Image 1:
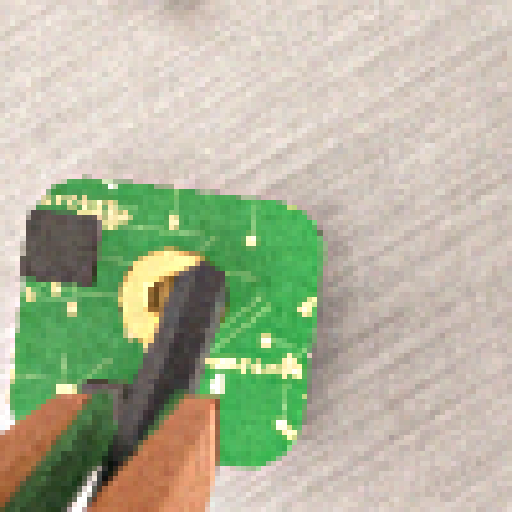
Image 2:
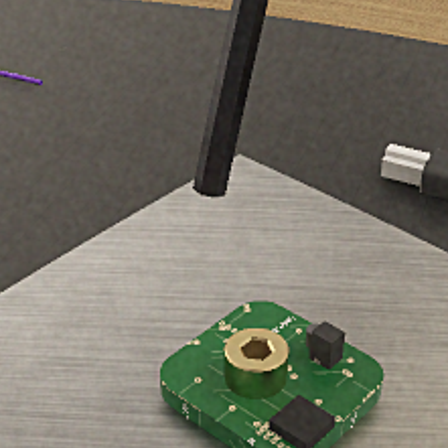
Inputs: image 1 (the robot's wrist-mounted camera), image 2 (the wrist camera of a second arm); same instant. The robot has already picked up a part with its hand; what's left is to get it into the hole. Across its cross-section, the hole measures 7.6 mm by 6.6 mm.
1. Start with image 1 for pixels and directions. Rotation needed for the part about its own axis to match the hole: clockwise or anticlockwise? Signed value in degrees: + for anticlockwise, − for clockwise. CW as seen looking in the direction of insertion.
-6
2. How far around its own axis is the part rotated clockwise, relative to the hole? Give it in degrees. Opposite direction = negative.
-6
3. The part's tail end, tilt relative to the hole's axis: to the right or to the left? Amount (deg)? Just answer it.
Right, 1°
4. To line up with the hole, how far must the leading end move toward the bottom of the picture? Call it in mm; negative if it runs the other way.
2.5
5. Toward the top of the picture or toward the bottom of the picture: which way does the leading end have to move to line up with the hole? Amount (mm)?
Down, 2.5 mm
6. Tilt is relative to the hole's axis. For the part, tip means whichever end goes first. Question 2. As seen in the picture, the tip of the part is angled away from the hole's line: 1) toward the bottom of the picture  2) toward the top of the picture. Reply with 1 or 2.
2
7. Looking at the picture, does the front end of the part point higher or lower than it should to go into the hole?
higher
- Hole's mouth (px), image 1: x=169, y=299
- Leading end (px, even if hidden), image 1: x=203, y=284
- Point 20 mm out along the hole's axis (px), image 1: x=142, y=301
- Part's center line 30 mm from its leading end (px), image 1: x=166, y=386
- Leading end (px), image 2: x=208, y=193
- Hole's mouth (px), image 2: x=256, y=348
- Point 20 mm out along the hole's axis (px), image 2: x=258, y=280
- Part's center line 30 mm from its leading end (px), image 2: x=238, y=54
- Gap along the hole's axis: 39.8 mm
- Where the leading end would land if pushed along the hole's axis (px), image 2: x=210, y=335
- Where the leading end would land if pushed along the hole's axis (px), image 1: x=247, y=282
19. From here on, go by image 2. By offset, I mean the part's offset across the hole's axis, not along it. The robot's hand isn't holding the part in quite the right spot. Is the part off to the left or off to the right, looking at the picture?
It's off to the left.
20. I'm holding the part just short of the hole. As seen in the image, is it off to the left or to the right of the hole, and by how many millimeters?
To the left, 10.9 mm
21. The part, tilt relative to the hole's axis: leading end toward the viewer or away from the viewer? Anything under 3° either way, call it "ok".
Toward
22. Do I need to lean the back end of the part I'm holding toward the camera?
Yes.
